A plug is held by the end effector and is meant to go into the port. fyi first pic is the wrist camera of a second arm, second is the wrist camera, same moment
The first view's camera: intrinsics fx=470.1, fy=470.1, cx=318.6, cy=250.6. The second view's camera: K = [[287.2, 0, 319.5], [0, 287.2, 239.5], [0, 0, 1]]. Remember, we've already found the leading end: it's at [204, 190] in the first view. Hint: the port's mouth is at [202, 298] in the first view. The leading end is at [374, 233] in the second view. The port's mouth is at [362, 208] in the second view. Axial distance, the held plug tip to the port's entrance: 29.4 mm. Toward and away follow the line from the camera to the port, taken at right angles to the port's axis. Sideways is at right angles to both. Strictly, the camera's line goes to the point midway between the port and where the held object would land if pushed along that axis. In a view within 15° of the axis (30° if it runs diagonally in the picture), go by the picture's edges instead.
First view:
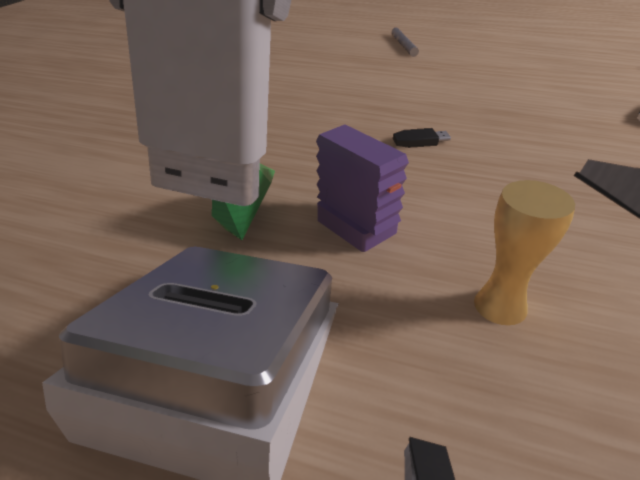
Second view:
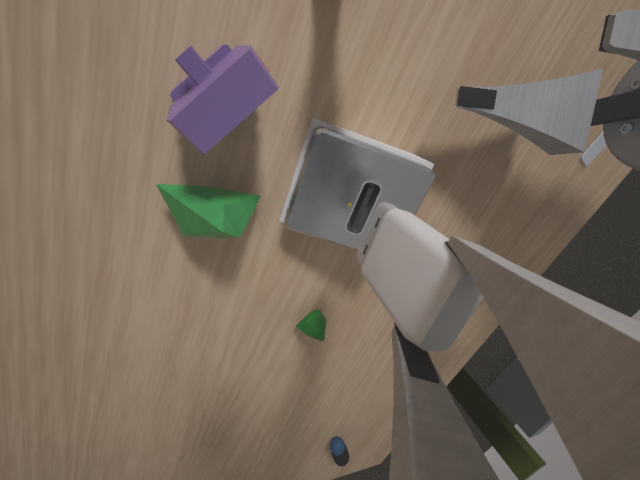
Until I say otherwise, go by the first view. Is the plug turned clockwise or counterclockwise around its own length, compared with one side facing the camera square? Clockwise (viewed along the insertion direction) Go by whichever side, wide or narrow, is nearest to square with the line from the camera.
clockwise
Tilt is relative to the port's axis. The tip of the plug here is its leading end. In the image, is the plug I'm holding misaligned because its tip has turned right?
Yes
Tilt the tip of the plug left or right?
Left
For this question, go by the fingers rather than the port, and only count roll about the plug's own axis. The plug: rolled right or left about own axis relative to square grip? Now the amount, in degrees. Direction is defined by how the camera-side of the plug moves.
left, 1 degree
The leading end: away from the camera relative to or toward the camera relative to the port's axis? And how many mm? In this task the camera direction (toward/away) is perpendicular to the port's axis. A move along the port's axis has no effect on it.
away, 0.7 mm
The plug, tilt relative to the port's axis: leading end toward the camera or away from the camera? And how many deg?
away, 11 degrees
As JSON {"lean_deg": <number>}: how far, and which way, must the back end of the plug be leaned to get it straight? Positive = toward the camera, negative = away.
{"lean_deg": -11}
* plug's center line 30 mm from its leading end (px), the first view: [200, 61]
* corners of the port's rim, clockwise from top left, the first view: [147, 295], [165, 283], [256, 301], [243, 315]
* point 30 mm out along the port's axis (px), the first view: [201, 188]
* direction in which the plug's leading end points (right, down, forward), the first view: [-0.10, 0.84, 0.53]
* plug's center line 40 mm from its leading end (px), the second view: [432, 292]
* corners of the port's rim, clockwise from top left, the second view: [366, 180], [382, 186], [359, 234], [344, 230]
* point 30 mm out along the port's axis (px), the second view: [376, 235]
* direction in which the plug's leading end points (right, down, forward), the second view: [-0.24, -0.44, 0.87]
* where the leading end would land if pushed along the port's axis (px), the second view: [361, 207]
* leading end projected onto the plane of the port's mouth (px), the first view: [205, 297]
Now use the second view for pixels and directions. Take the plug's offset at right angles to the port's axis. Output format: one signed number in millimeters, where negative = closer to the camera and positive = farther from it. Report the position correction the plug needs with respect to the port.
1.0
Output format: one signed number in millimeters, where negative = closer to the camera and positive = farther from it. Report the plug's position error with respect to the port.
-1.0
